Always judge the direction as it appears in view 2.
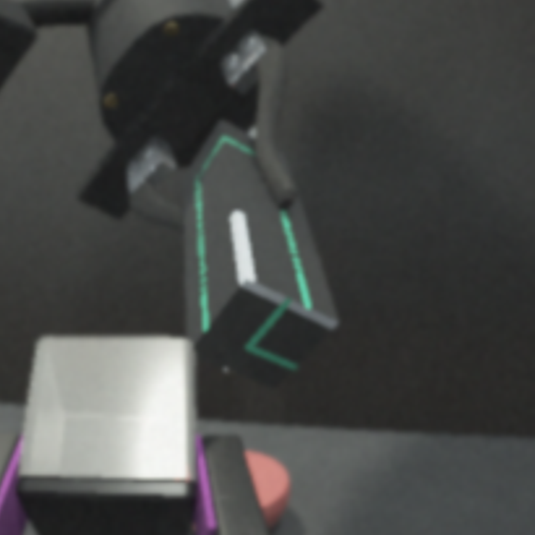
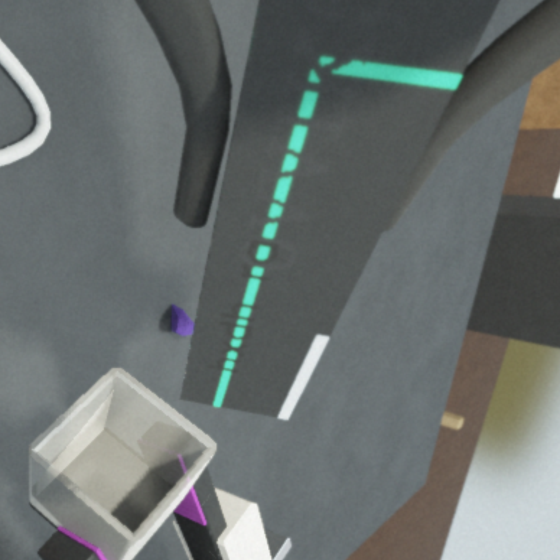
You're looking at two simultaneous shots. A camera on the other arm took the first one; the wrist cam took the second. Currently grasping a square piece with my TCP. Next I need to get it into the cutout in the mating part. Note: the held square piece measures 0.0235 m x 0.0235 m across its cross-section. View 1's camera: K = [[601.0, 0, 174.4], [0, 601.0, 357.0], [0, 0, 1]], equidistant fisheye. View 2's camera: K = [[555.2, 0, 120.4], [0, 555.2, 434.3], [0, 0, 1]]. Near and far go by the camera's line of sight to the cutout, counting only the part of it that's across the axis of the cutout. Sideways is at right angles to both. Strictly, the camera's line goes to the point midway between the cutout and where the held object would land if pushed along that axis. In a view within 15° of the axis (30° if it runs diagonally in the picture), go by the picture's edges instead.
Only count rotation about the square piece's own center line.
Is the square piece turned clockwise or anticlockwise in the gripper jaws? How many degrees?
clockwise, 11 degrees
